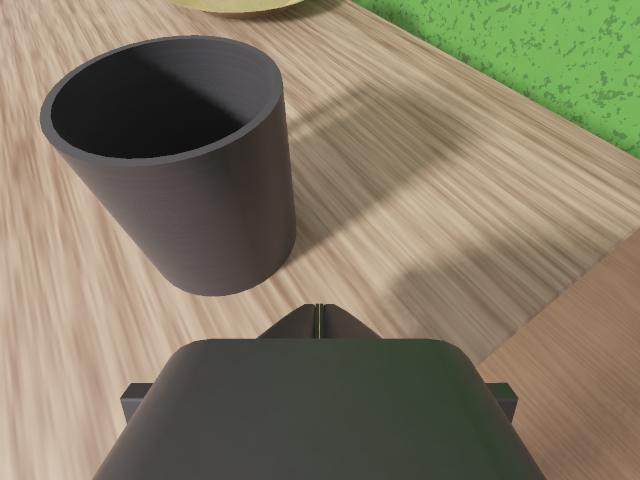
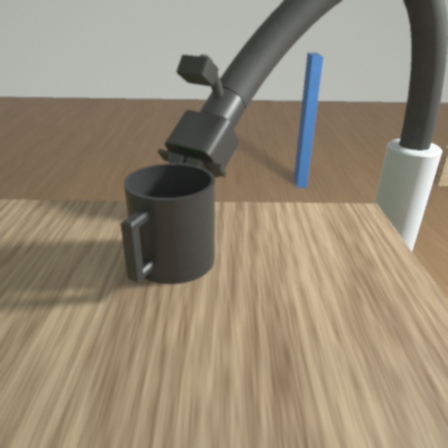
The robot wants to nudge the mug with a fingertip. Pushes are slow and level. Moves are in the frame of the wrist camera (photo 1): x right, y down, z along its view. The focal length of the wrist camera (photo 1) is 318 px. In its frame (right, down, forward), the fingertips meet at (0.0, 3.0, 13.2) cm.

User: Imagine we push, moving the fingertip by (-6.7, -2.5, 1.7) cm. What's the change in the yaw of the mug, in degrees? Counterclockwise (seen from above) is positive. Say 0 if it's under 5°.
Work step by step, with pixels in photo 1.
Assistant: The push goes from (319, 313) to (176, 250).
In photo 1, it goes mostly left.
The center of mass is at (209, 179). Projected to the push's height, it's at (211, 185).
The push's line passes below the center of mass.
Pushing left, below the center of mass, turns it clockwise.
Answer: -18
